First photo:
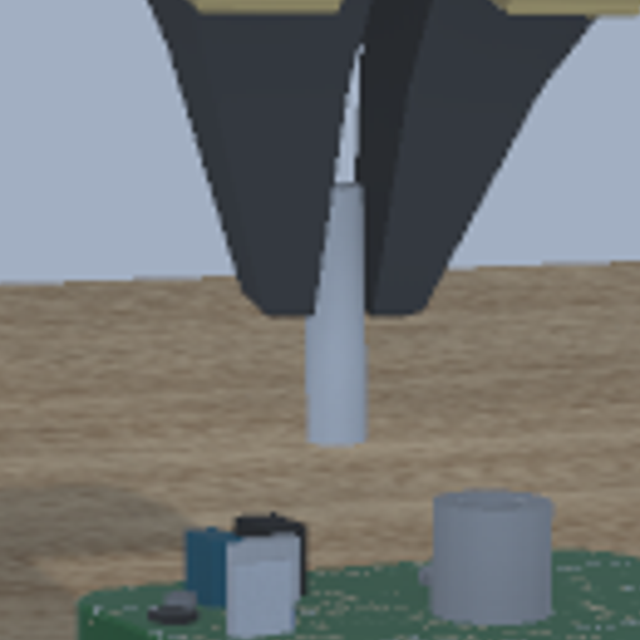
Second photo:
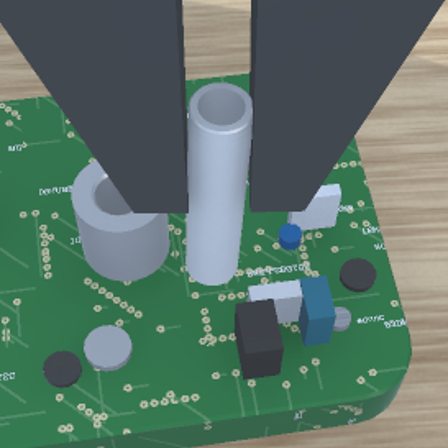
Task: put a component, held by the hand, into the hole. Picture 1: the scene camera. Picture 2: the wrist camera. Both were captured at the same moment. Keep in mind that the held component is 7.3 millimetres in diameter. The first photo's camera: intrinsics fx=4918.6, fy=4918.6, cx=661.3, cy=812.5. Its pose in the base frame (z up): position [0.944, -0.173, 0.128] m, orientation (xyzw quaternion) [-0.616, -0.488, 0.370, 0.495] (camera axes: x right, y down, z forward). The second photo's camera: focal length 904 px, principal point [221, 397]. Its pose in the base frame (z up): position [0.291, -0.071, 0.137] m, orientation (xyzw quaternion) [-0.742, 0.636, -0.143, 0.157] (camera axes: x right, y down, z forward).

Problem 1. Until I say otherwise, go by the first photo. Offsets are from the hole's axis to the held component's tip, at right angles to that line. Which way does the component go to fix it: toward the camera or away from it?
Toward the camera, 10.0 mm.

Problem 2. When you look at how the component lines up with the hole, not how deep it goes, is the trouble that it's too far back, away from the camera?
Yes

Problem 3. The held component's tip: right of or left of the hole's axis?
Left

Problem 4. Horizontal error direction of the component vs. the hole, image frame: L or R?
L

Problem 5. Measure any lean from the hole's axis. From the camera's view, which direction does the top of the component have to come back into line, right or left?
Right

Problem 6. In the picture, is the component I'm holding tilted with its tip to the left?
No
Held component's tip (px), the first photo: [337, 440]
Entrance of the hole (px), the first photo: [493, 500]
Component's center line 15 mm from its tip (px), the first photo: [334, 318]
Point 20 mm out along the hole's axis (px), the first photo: [496, 335]
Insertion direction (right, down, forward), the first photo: [-0.03, 0.97, 0.24]
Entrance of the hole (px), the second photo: [118, 192]
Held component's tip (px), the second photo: [211, 263]
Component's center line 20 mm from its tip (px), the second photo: [217, 171]
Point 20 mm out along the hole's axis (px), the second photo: [104, 98]
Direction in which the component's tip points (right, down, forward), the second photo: [-0.04, 0.41, 0.91]
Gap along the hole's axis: 5.3 mm
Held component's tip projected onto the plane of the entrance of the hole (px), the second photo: [211, 283]
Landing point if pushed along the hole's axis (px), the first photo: [336, 483]

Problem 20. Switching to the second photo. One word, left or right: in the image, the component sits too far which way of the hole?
right

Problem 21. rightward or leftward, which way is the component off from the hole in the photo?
rightward

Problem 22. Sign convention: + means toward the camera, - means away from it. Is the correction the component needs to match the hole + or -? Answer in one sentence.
The correction is -.

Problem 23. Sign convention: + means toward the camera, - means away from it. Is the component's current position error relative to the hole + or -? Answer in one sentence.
The error is +.

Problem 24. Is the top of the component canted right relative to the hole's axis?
Yes

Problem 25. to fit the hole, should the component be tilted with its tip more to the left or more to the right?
right
